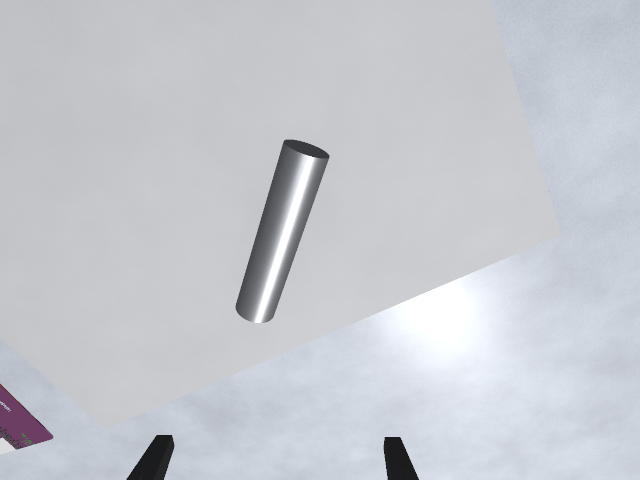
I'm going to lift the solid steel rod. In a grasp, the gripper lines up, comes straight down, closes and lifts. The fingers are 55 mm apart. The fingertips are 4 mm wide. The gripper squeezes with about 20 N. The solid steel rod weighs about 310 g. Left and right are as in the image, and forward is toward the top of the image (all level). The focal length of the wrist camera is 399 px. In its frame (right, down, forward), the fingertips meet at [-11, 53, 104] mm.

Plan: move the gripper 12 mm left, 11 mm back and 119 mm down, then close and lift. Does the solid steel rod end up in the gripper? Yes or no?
Yes

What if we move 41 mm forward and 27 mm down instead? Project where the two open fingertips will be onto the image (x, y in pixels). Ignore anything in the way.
[180, 252] and [381, 254]

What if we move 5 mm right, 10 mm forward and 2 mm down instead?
[189, 407] and [406, 409]
